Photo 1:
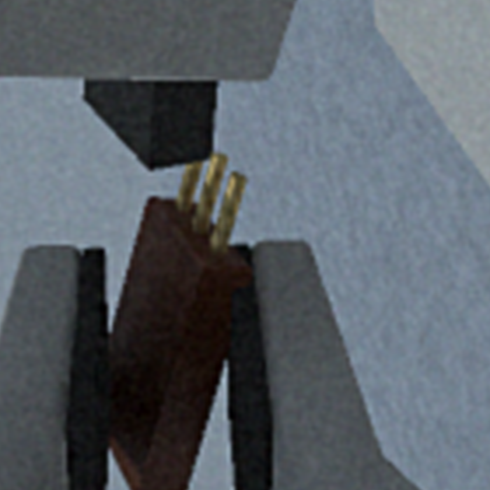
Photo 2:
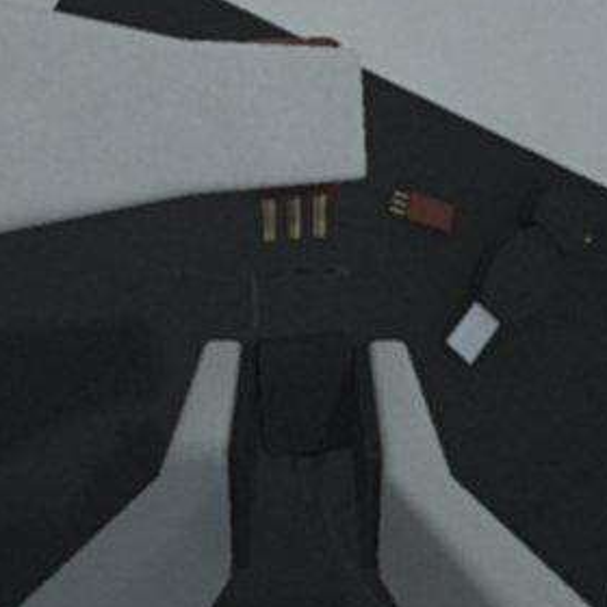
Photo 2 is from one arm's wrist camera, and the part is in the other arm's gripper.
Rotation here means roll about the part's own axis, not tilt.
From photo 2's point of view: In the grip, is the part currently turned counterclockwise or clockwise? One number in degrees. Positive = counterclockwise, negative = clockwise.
-22
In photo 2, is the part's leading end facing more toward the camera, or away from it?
away
